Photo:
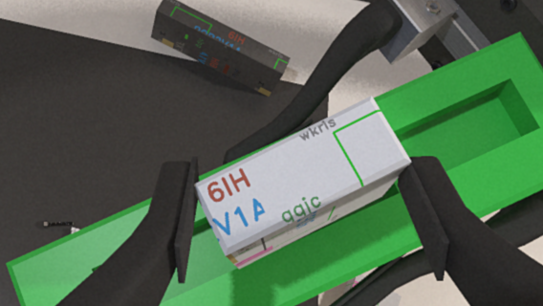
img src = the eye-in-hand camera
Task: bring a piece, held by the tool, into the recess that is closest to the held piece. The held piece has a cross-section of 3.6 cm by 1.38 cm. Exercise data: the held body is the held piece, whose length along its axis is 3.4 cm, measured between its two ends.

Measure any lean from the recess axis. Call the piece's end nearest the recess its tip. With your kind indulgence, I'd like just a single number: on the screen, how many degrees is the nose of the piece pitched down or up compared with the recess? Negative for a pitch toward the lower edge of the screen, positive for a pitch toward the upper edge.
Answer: -1.5°
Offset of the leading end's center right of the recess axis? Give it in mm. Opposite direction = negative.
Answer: -6.3
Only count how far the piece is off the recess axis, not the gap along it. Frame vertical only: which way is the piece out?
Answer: Toward the bottom
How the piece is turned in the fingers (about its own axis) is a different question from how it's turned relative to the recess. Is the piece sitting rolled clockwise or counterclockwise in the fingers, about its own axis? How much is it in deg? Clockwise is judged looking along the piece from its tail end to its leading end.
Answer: counterclockwise, 25.8 degrees
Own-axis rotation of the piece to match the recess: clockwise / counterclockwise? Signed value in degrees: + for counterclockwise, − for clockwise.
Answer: -2.0
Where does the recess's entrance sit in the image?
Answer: [319, 197]
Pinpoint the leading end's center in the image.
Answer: [296, 206]
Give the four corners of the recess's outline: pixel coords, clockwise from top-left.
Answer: [238, 201], [372, 141], [399, 193], [263, 255]
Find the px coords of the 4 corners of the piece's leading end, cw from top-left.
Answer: [218, 216], [349, 150], [375, 195], [241, 263]
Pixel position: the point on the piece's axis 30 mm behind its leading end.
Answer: [299, 177]
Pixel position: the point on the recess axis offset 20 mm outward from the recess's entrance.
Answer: [329, 182]
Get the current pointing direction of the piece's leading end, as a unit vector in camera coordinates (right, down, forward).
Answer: [0.08, 0.25, 0.96]
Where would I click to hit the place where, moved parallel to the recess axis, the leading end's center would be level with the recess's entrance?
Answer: [293, 212]
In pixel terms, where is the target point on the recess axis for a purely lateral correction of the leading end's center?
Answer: [323, 190]
